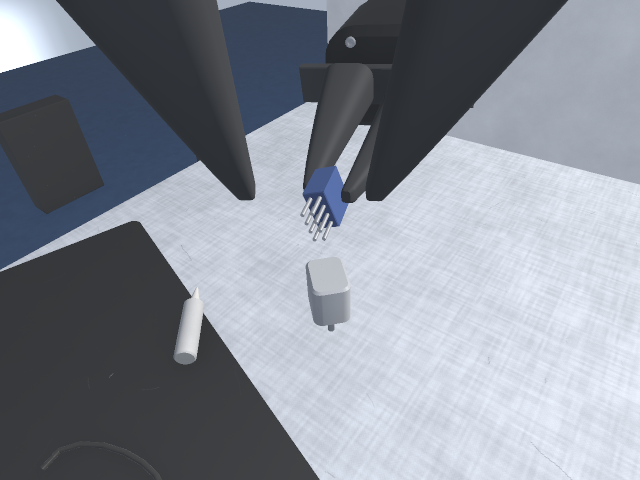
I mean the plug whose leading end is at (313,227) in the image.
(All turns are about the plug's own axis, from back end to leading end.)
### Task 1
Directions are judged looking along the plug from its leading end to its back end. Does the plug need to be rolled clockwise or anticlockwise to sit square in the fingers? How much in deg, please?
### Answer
clockwise, 15°
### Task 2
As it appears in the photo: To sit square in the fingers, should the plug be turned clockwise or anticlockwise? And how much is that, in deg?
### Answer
clockwise, 15°
